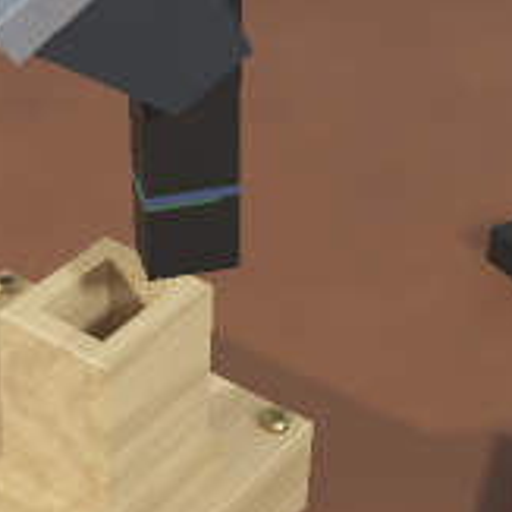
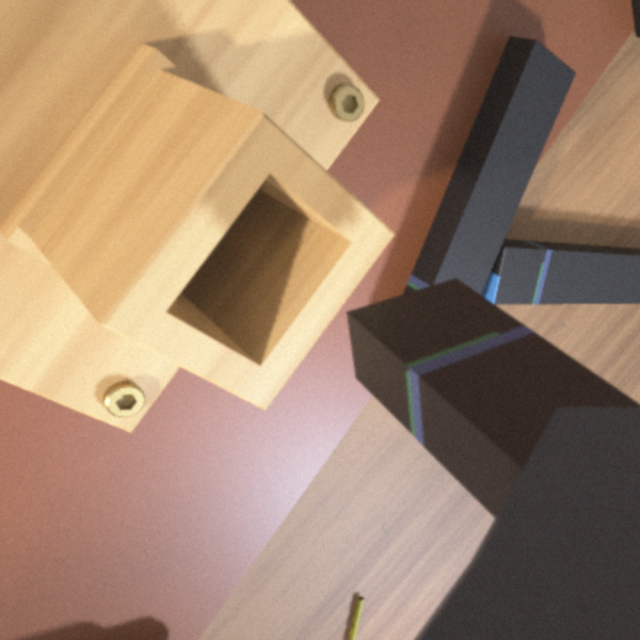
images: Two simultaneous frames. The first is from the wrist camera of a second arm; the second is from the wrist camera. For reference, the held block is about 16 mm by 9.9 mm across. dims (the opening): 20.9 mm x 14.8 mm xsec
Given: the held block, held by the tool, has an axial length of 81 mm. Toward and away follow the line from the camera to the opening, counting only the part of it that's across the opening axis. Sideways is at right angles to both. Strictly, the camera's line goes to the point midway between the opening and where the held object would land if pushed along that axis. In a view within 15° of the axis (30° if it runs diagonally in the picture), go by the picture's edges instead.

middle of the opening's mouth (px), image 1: (106, 297)
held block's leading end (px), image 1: (187, 257)
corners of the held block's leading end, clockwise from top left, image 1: (135, 247), (224, 233), (240, 268), (148, 282)
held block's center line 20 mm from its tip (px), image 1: (185, 162)
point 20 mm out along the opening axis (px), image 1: (106, 203)
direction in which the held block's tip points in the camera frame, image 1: [0.10, 0.85, 0.52]
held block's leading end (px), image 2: (405, 326)
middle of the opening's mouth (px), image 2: (265, 274)
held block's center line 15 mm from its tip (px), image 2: (468, 379)
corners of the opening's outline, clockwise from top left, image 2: (269, 173), (352, 242), (260, 366), (165, 312)
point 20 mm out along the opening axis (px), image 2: (341, 331)
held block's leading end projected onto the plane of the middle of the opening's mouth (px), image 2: (359, 296)
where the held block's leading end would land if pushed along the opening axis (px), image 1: (185, 313)

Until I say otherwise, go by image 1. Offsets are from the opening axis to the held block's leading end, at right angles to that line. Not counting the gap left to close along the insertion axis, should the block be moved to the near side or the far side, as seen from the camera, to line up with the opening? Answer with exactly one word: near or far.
far

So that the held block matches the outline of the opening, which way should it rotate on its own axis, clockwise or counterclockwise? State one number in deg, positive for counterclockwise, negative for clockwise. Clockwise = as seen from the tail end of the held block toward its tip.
40

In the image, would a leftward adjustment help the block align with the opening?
Yes

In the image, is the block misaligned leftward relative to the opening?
No

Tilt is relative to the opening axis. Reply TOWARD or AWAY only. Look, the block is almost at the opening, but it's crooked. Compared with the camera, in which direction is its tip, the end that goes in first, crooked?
AWAY

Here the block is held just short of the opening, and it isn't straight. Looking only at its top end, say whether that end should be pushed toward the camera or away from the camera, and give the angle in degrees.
Away from the camera, 3°

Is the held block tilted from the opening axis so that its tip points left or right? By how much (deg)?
3° right

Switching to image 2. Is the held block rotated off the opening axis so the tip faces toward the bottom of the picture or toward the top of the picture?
up

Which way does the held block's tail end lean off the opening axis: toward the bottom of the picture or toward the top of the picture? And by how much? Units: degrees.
4° down
